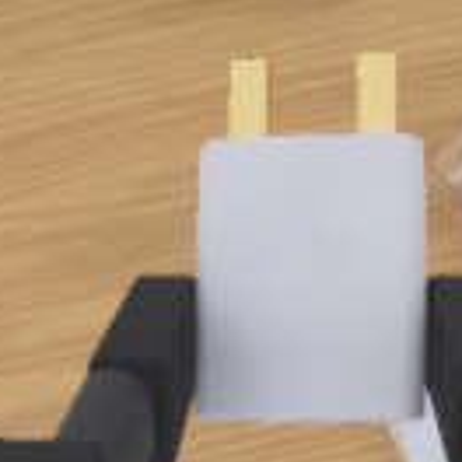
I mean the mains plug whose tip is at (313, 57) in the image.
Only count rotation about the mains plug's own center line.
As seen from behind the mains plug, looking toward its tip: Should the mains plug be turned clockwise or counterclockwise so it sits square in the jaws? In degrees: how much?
Clockwise, 8°
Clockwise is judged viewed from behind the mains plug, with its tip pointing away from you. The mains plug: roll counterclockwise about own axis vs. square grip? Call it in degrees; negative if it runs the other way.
8
